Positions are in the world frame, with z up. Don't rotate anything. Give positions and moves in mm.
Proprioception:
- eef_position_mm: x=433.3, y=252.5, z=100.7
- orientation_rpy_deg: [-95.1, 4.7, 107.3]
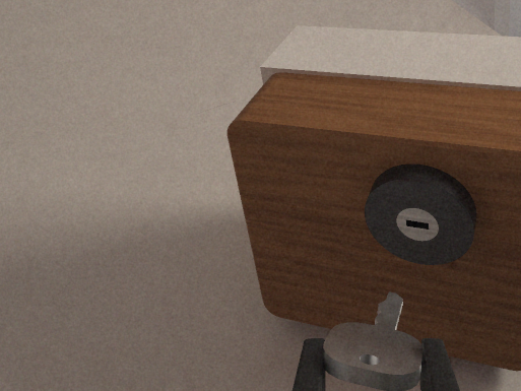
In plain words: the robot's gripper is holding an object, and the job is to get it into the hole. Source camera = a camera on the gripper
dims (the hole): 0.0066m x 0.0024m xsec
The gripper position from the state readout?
x=433.3, y=252.5, z=100.7
